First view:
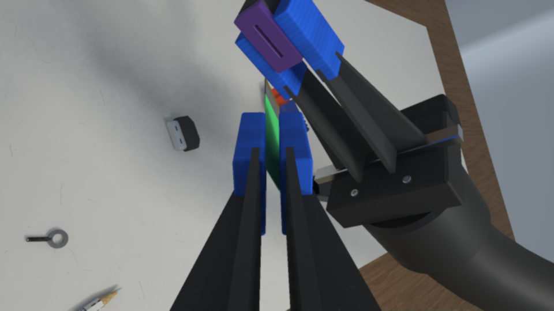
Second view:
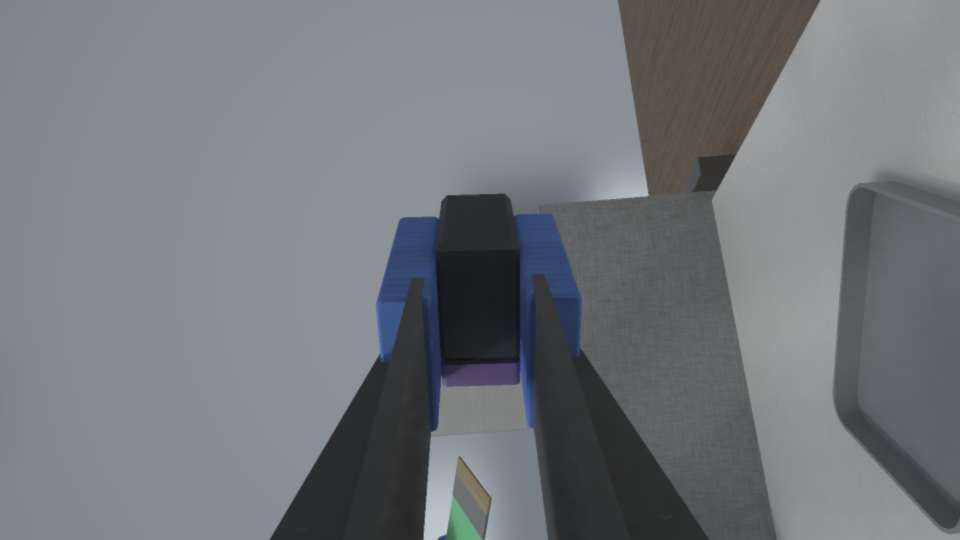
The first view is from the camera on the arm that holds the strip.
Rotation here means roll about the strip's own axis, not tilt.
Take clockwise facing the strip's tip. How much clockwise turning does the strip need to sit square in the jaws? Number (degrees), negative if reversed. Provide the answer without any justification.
-18
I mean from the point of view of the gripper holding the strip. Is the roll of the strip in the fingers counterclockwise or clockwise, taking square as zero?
Counterclockwise
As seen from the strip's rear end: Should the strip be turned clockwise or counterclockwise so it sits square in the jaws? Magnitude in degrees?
18° clockwise
